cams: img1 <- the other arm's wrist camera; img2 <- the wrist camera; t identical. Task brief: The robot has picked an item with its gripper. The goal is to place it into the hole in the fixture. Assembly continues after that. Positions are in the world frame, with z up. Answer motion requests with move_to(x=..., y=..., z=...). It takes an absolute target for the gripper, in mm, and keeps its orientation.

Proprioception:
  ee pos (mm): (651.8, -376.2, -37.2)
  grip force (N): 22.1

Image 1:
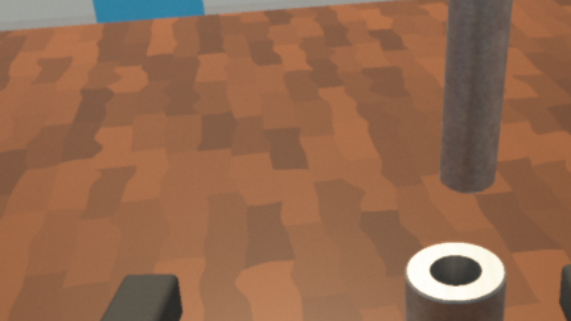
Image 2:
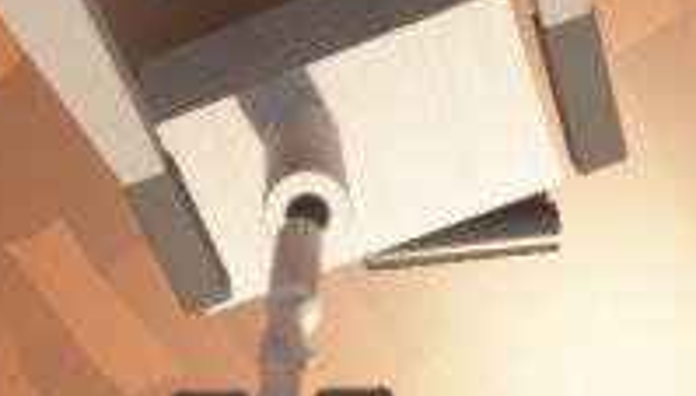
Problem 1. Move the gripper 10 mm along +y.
move_to(x=651.8, y=-366.2, z=-37.2)
